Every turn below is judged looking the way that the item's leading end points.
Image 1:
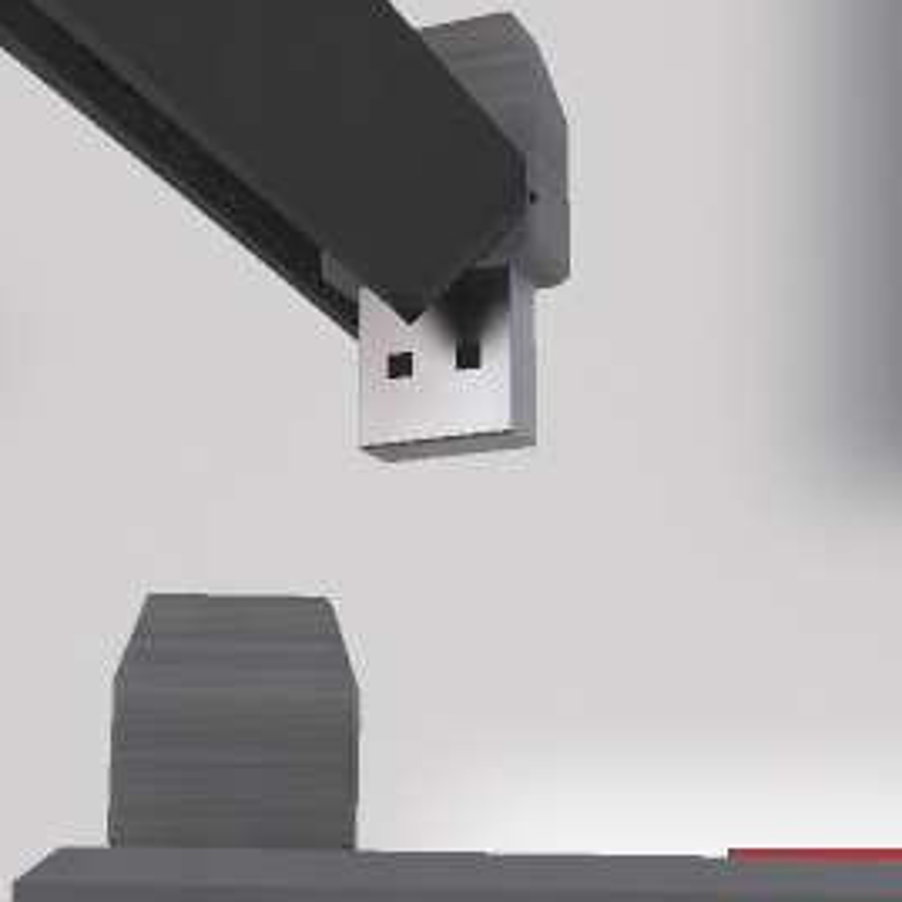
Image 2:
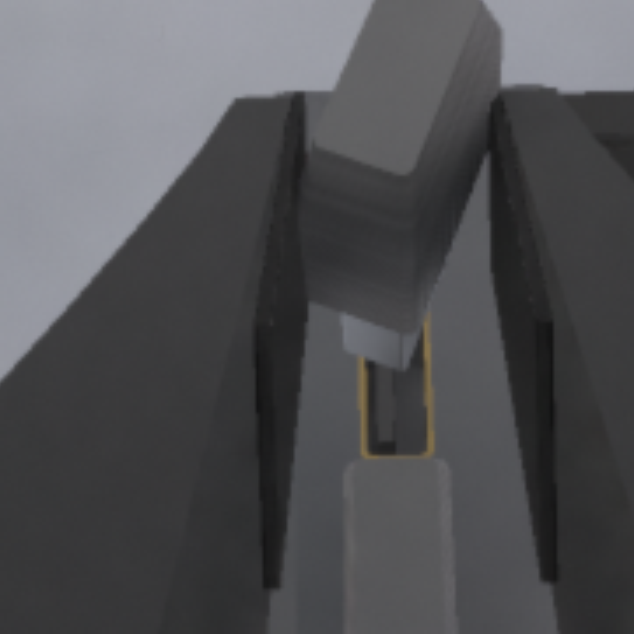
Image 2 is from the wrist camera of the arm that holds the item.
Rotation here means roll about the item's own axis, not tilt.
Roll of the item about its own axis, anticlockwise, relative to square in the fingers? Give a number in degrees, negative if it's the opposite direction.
-22.2
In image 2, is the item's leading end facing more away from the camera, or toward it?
away
